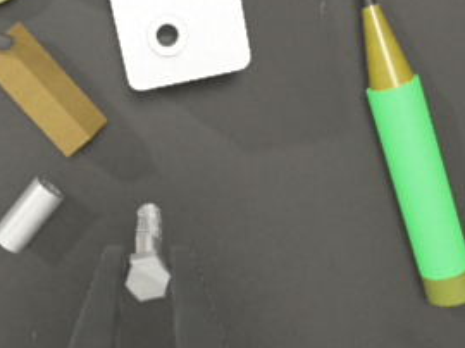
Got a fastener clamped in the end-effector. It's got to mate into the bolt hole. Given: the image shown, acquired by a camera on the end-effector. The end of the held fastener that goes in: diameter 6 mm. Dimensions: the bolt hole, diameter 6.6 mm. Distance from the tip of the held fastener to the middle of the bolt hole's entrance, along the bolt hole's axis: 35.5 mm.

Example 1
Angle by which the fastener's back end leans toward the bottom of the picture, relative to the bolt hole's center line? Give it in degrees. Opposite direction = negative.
2.2

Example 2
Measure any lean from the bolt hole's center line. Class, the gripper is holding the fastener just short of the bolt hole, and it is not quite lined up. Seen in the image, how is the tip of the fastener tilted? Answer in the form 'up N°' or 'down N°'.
up 2.2°

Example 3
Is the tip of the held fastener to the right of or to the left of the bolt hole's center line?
left

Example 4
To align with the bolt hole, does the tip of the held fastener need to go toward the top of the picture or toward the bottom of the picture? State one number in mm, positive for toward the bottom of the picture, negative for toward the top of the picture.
-43.9
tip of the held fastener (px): [149, 214]
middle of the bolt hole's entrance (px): [167, 35]
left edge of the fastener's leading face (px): [138, 214]
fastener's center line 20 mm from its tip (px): [148, 240]
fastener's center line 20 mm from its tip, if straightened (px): [149, 237]
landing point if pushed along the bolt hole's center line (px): [149, 181]
